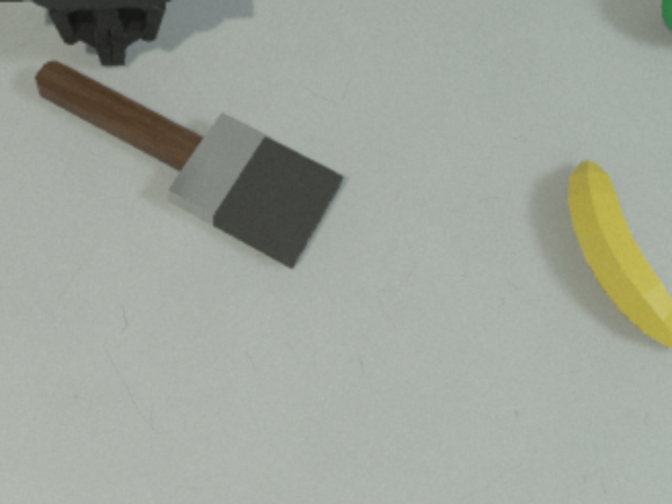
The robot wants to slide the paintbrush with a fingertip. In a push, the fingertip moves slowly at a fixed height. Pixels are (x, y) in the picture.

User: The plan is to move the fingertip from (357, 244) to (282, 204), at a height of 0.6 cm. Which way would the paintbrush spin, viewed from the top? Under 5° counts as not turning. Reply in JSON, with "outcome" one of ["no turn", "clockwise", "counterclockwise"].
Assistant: {"outcome": "no turn"}
